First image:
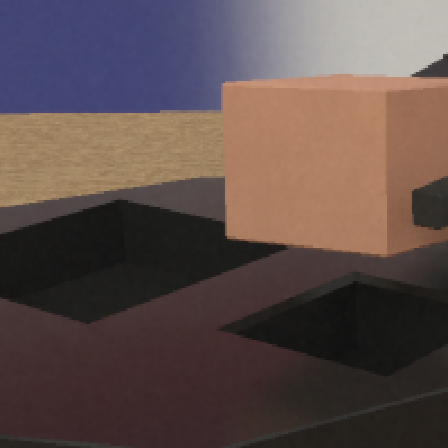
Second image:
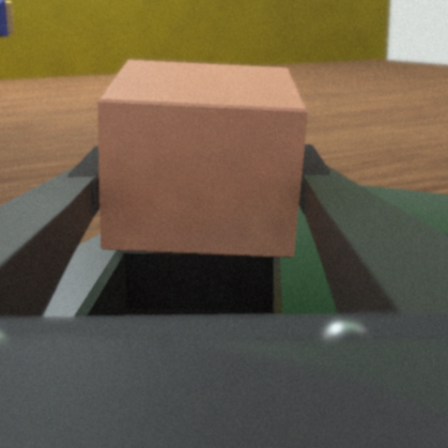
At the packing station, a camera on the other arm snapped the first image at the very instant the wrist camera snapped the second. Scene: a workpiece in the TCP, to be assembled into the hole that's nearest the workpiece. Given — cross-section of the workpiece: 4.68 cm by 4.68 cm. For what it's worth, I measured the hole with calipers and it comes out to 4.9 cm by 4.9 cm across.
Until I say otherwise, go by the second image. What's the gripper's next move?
Swing the workpiece's upper end 3° left and 7° to the far side, pivoting on its lower end. Roll it 4° clockwise, as seen from its upper end. Move the workpiece 4 mm left and 4 mm to the far side. Then push it straight in.
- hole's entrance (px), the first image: (368, 318)
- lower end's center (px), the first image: (362, 234)
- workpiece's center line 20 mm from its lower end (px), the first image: (360, 153)
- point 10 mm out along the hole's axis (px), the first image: (367, 280)
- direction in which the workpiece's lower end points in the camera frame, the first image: [0.00, 0.98, 0.21]
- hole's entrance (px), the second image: (189, 278)
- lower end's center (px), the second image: (200, 215)
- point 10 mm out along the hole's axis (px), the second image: (188, 245)
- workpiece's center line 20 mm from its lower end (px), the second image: (203, 146)
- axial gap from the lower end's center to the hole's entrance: 20 mm
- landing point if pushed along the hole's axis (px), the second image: (201, 283)
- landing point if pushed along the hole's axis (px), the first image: (364, 311)
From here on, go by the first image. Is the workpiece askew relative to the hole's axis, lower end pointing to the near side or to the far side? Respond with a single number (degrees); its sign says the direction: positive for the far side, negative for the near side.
-7
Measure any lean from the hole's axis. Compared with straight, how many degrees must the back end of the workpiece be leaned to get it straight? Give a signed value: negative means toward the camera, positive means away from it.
-7°
